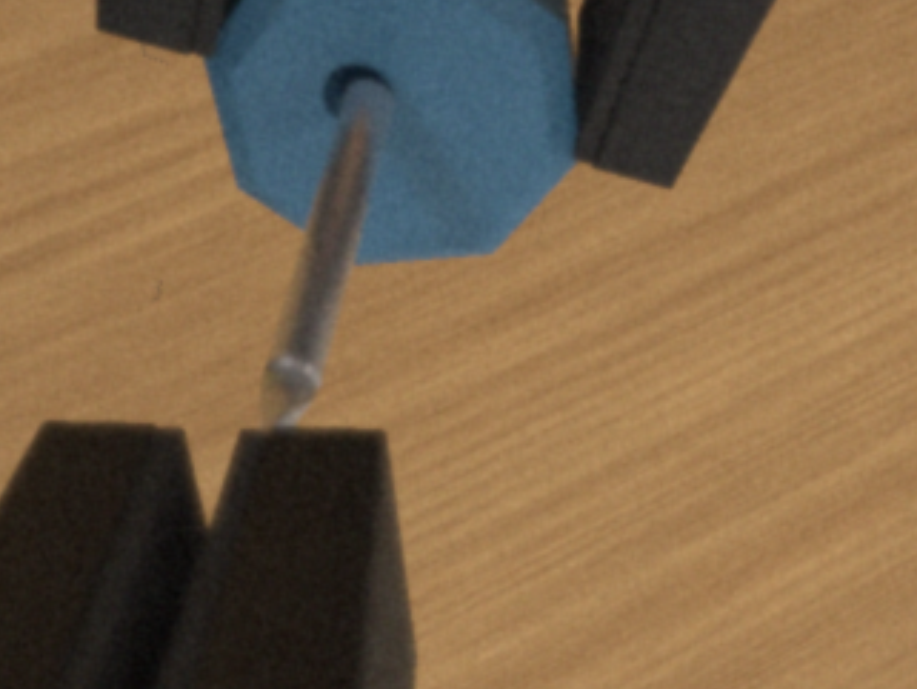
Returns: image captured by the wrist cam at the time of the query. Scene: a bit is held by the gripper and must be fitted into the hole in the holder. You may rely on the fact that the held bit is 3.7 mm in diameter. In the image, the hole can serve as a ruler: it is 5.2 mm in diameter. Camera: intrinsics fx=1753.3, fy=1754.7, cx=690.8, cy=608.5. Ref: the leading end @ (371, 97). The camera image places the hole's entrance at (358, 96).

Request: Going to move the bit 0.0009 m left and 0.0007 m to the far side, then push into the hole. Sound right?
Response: No. Swing the bit's back end 6 degrees right and 14 degrees to the near side, pivoting on its leading end. Then make that move, and guide it straight in.

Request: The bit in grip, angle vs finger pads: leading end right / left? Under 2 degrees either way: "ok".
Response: right

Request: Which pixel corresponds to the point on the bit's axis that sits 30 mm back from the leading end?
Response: (283, 409)

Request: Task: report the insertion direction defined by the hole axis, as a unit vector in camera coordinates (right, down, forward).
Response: [-0.07, -0.69, 0.72]

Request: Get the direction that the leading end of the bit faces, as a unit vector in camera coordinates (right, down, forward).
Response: [0.09, -0.83, 0.56]

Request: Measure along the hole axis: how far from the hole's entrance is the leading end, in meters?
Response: 0.0011 m

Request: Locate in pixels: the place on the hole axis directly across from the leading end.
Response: (357, 103)
